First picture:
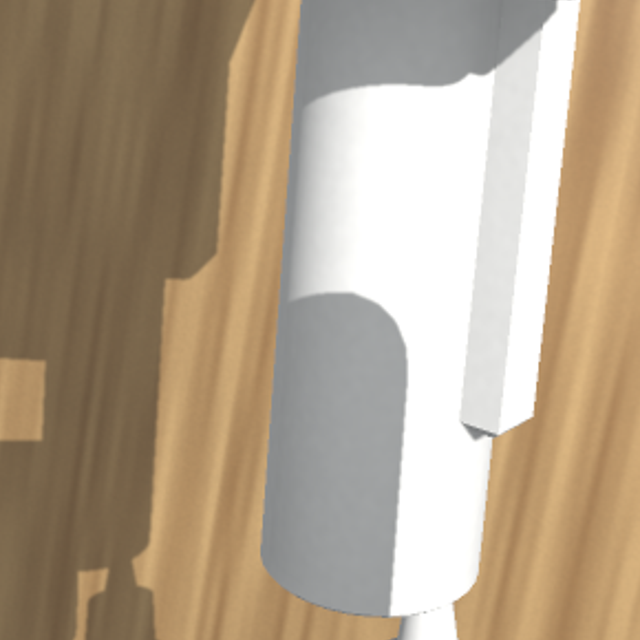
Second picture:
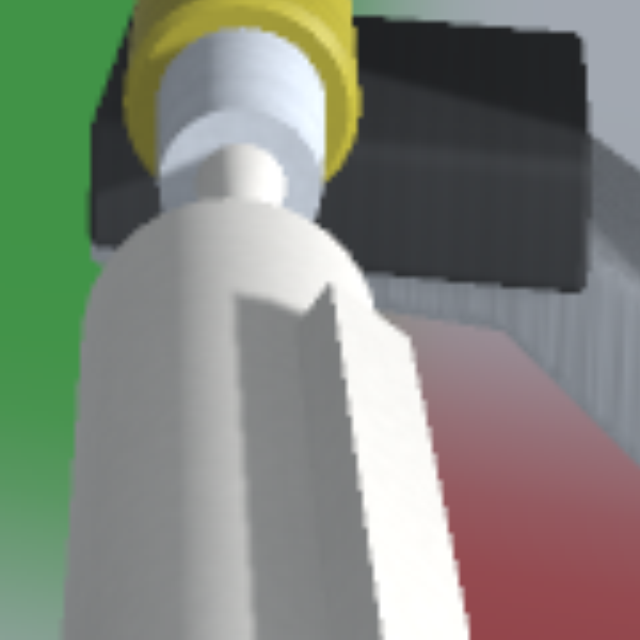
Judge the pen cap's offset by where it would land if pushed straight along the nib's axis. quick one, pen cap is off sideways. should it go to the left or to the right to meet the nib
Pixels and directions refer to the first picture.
to the right
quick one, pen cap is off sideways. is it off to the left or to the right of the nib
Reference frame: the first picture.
to the left
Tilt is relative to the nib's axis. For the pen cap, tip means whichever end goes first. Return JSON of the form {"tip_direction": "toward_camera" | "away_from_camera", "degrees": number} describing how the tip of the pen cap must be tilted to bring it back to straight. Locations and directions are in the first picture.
{"tip_direction": "toward_camera", "degrees": 2}
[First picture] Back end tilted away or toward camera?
toward
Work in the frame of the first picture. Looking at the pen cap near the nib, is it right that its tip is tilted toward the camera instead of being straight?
No
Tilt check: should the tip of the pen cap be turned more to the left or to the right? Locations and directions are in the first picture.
right
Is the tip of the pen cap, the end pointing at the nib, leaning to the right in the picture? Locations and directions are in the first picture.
No
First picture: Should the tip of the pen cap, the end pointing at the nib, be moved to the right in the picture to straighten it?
Yes
